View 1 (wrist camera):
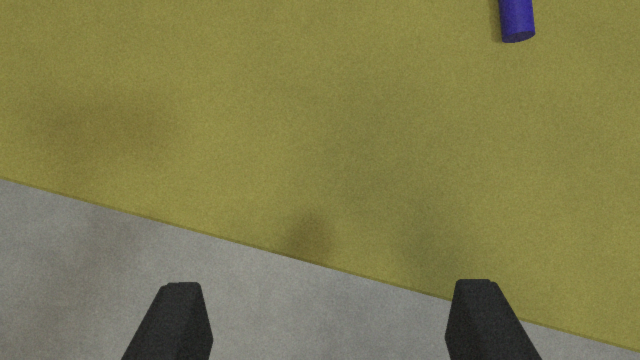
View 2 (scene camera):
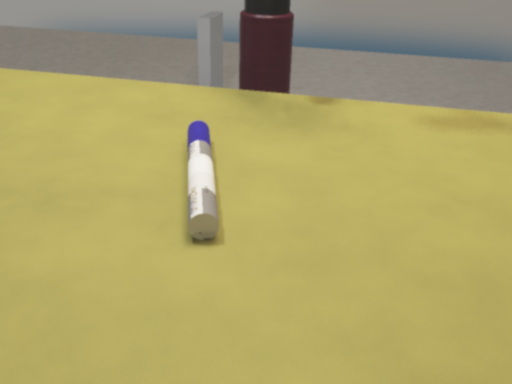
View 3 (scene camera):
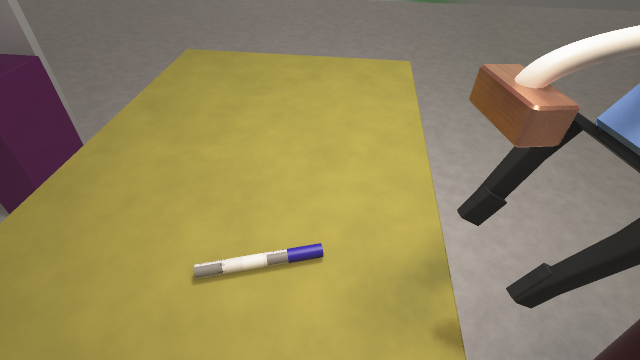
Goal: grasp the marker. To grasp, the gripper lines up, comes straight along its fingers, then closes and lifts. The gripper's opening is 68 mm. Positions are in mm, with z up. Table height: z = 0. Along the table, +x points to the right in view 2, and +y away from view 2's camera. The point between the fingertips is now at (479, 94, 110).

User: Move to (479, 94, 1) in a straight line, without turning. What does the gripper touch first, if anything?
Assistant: The table
